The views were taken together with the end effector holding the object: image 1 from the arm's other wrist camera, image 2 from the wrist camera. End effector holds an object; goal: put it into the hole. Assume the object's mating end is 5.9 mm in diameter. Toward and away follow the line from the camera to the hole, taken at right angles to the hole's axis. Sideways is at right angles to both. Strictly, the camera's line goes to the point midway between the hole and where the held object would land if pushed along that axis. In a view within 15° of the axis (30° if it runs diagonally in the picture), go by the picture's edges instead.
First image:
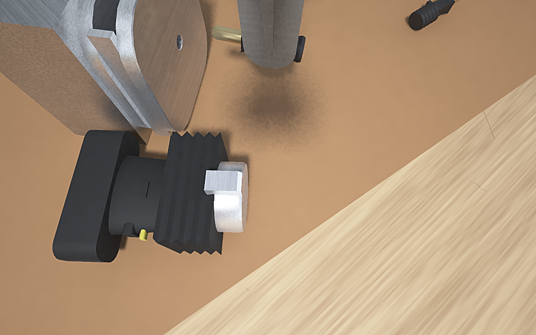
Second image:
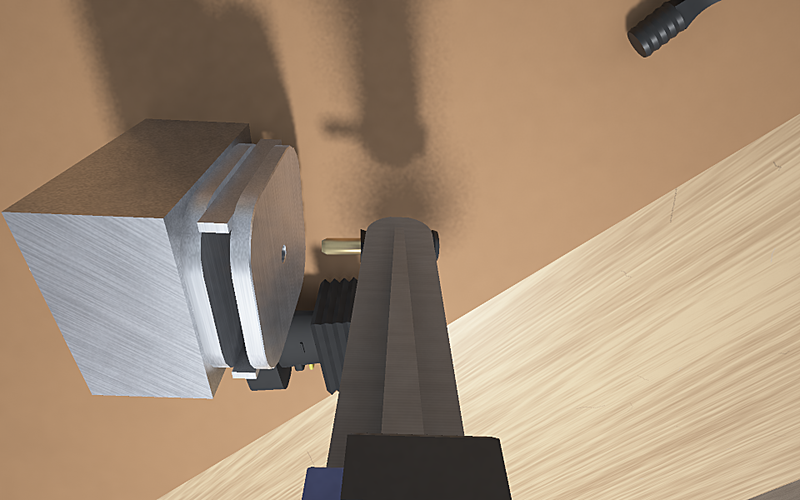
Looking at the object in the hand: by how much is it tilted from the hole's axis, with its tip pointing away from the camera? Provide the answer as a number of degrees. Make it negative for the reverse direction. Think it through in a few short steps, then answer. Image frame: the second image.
If it were straight, the object would be seen about 81° from end-on
It's seen about 86° from end-on
Its rear end leans 86 - 81 = 5° farther from the camera, so its tip points closer to the camera
So: -5
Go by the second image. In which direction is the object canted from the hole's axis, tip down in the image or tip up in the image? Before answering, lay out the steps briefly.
Tip at (321, 246)
30 mm back along its center line: (406, 246)
If it were straight, that would be at (407, 249)
The difference has a component of 3.7 px up in the image
At about 2.81 px/mm, that's 3.7 / 2.81 = 1.3 mm
Its rear end leans asin(1.3 / 30) = 2° that way, so its tip points down in the image
So: Down
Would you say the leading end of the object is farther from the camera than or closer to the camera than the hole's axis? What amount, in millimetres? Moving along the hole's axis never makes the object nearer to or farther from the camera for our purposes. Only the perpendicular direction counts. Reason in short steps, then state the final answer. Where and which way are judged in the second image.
The second image: tip at (321, 246), hole at (283, 254)
The first image: tip at (213, 31), hole at (179, 41)
Let g be the gap along the axis, d the offset away from the second image's camera, and s the offset downward in the second image
s ≈ -3.3 mm
In the second image it looks 12.9 mm out along the axis: 0.97 g + 0.23 d = 12.9
In the first image it looks -6.0 mm across the axis (down is positive): 0.97 d + 0.23 s = -6.0
Solving: g = 14.6 mm, d = -5.4 mm
So: 5.4 mm closer
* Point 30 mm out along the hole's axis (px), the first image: (245, 50)
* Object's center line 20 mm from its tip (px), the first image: (257, 40)
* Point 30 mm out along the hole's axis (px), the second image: (366, 257)
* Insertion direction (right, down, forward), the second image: [-1.00, -0.04, -0.02]
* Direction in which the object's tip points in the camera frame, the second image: [-0.99, 0.00, -0.11]
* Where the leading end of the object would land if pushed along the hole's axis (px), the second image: (280, 244)
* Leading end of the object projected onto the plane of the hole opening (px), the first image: (181, 27)
